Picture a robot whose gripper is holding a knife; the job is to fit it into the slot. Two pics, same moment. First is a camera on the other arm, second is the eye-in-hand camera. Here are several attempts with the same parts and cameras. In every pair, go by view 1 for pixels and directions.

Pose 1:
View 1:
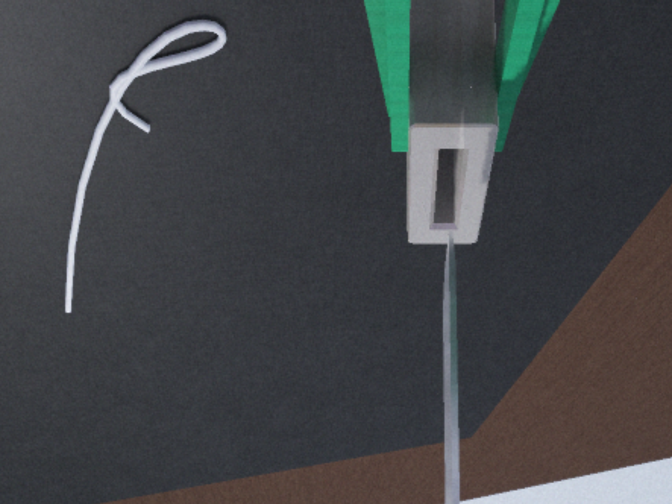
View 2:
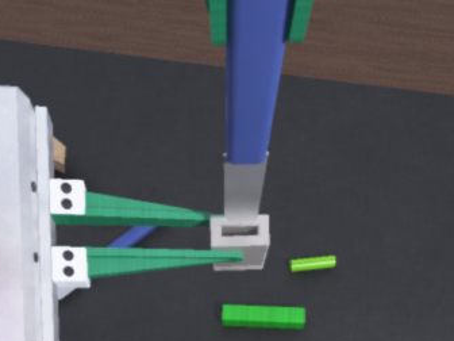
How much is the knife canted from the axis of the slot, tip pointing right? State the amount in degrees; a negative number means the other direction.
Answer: 0
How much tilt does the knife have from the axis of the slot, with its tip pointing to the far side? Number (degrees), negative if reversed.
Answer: 0
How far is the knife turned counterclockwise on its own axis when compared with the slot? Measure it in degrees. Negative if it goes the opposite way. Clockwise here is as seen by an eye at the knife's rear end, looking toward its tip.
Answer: 0
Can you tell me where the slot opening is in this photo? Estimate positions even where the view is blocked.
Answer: (447, 193)
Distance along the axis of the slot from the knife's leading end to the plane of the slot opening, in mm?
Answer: 13.3 mm

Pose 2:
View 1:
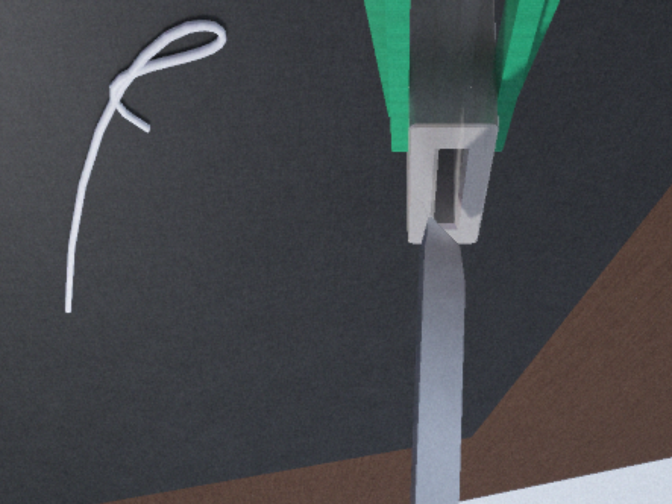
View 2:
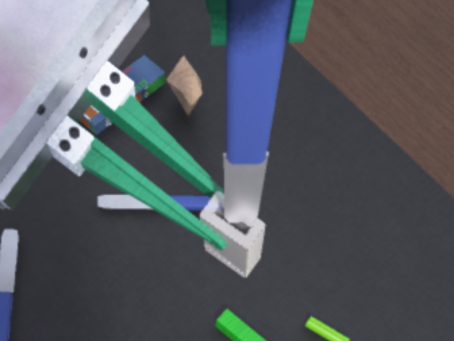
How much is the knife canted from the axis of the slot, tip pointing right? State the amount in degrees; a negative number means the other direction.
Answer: +2
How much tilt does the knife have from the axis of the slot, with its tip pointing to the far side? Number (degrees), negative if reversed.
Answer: -3
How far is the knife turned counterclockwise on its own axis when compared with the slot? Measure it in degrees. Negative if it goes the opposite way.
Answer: +37
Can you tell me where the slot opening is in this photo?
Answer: (447, 193)
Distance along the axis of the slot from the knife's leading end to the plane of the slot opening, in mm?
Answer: 5.0 mm

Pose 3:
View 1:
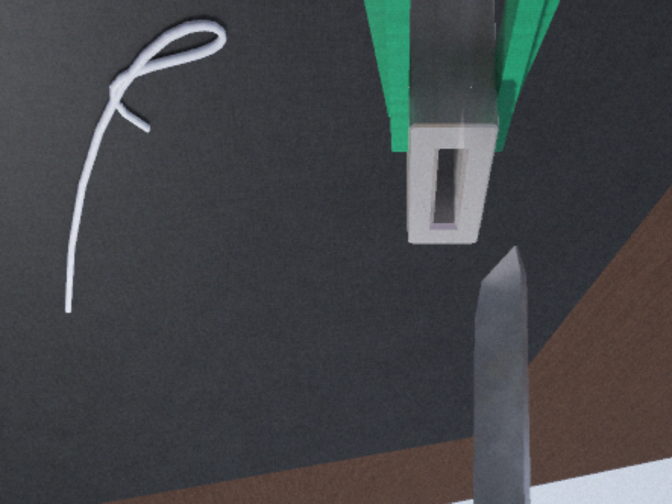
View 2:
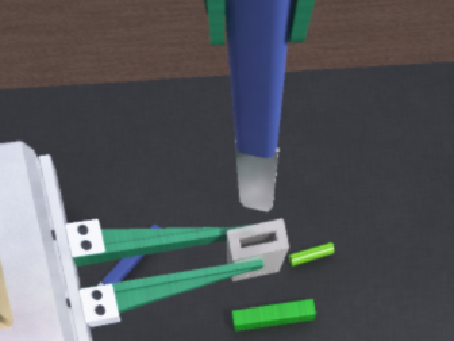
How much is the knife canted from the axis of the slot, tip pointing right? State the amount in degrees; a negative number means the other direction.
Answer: +1
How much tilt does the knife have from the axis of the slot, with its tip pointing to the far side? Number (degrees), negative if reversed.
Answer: +4
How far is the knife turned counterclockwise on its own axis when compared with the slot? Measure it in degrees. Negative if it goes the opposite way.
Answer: -25
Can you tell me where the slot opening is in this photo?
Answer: (447, 193)
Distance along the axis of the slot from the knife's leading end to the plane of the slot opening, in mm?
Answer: 16.3 mm
